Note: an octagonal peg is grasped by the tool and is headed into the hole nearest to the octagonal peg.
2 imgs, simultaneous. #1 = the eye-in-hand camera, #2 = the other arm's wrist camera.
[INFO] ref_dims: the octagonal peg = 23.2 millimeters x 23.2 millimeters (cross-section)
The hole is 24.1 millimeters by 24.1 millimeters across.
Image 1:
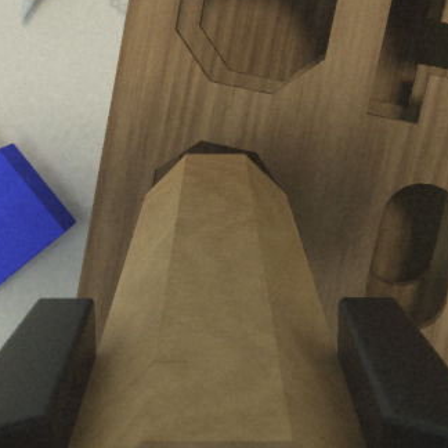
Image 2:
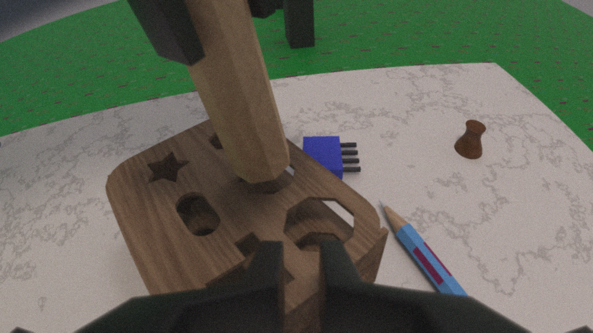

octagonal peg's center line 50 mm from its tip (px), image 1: (216,351)
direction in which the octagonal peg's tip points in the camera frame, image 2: [0.18, 0.66, 0.73]

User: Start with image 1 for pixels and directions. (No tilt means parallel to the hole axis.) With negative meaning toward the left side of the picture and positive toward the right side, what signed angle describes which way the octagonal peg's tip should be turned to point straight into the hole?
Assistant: +9°

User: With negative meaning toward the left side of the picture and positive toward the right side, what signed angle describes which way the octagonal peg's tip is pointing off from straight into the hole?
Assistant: -9°
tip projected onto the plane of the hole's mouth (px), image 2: (265,176)
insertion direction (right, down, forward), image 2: [0.05, 0.73, 0.68]
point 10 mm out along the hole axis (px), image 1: (206,226)
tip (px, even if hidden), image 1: (215,220)
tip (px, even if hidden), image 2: (262,162)
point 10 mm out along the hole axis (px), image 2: (263,156)

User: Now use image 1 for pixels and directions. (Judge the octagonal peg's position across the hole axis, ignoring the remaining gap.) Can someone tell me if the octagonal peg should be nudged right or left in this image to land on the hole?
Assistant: It should be nudged left.

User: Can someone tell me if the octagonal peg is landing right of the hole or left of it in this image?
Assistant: It's landing right of it.
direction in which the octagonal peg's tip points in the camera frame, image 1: [0.01, -0.15, 0.99]
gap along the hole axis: 8 mm

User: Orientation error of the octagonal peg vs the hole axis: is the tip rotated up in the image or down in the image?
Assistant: up
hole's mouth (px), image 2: (266,173)

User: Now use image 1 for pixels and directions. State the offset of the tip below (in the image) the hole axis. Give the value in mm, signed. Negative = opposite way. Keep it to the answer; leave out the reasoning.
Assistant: -1

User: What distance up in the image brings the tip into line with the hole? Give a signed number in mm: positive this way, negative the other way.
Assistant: -1
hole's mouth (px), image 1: (215,212)
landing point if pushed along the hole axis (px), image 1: (222,209)

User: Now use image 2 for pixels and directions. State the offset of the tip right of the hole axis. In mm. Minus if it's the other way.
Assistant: -1

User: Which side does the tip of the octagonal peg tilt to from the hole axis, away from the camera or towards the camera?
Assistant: away

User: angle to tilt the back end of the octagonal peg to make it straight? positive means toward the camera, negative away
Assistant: -4°

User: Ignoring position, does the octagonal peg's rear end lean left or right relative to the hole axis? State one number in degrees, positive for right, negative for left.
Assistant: -8

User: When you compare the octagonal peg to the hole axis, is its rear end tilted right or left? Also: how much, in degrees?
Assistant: left, 8 degrees
